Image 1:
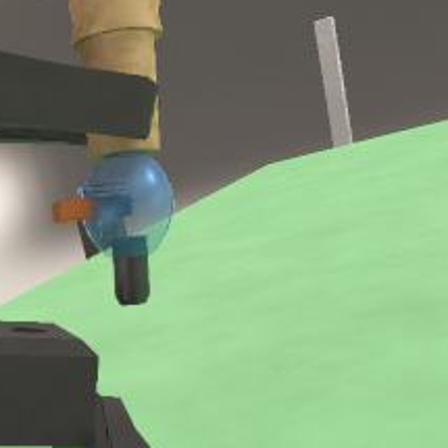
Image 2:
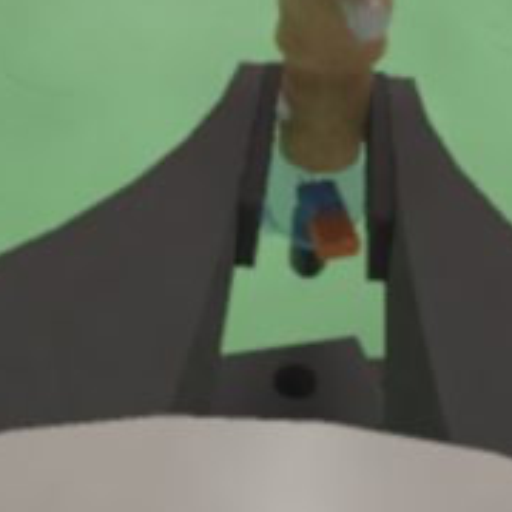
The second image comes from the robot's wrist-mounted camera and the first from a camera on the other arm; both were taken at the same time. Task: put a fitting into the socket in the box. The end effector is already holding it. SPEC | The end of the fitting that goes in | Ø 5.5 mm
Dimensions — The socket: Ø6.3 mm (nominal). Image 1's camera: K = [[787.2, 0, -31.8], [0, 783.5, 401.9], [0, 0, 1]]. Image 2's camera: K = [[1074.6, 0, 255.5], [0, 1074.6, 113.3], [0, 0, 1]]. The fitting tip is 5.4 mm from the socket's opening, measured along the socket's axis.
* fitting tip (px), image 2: (306, 268)
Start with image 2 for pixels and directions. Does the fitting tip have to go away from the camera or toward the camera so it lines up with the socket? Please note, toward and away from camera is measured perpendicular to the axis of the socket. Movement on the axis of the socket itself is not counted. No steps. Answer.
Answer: toward
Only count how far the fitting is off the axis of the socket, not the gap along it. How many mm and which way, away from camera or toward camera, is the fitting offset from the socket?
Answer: 16.8 mm away from the camera.
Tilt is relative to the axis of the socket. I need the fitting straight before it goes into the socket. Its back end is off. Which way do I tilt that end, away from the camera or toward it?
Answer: Away from the camera.
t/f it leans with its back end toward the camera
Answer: true
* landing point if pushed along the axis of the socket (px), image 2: (303, 297)
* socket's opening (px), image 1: (28, 330)
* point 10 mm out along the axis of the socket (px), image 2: (301, 324)
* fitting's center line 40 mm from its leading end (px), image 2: (331, 39)
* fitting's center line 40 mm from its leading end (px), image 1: (116, 41)
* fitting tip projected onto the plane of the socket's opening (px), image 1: (130, 337)
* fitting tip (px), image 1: (133, 304)
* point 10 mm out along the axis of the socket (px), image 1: (31, 270)
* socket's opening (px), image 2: (295, 381)
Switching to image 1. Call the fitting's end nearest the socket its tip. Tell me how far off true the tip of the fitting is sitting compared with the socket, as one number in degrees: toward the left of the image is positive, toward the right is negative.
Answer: -8°
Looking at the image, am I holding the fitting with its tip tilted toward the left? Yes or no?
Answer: No
